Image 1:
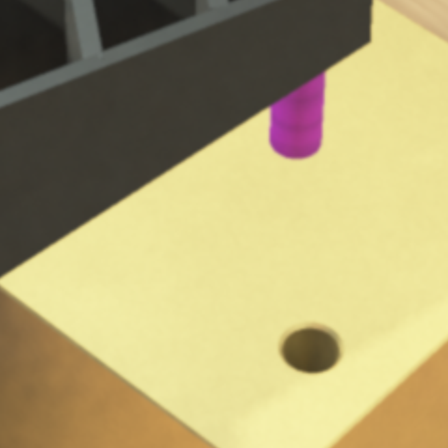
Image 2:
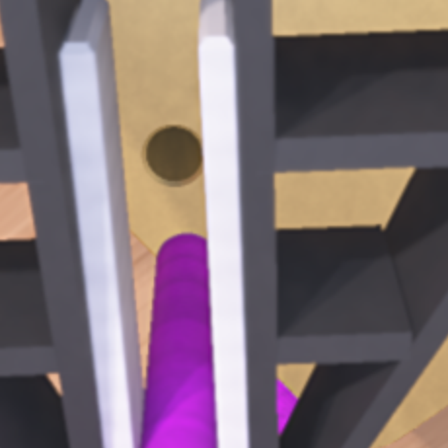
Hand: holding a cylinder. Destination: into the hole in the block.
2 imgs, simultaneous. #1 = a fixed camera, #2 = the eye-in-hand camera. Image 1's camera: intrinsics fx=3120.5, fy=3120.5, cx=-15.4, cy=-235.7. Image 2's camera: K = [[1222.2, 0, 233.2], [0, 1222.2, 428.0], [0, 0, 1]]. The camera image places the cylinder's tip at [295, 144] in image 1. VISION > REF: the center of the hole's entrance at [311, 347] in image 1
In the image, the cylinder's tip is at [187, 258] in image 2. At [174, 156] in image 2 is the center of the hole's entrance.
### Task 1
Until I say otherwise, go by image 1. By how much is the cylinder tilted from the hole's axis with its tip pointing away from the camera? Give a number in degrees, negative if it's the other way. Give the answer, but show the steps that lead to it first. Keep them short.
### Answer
If it were straight, the cylinder would be seen about 43° from end-on
It's seen about 43° from end-on
Its rear end leans 43 - 43 = 0°
So: 0
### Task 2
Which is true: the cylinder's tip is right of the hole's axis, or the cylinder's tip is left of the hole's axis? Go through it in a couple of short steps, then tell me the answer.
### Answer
Tip at [295, 144], hole at [311, 347]
Gap along the axis ≈ 29.3 mm
Pushed straight in, it lands at [286, 335]
Its miss has a component of 25.5 px left
Scale that way ≈ 9.66 px/mm
Offset = 25.5 / 9.66 = 2.6 mm
So: left
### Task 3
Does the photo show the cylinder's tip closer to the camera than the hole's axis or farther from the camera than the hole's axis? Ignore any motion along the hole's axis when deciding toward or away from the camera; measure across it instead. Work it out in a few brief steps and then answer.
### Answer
Image 1: tip at [295, 144], hole at [311, 347]
Image 2: tip at [187, 258], hole at [174, 156]
Let g be the gap along the axis, d the offset away from image 1's camera, and s the offset to the right in image 1
s ≈ -2.6 mm
In image 1 it looks 19.5 mm out along the axis: 0.63 g + 0.78 d = 19.5
In image 2 it looks 1.7 mm across the axis (right is positive): 1.0 d - 0.1 s = 1.7
Solving: g = 29.2 mm, d = 1.4 mm
So: farther
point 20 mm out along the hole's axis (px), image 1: [318, 219]
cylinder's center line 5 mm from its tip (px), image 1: [297, 109]
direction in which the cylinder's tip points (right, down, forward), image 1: [0.03, 0.76, 0.65]
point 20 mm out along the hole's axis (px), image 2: [168, 237]
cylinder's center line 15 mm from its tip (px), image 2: [184, 348]
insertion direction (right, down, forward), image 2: [-0.01, -0.55, 0.83]
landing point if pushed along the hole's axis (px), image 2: [192, 134]
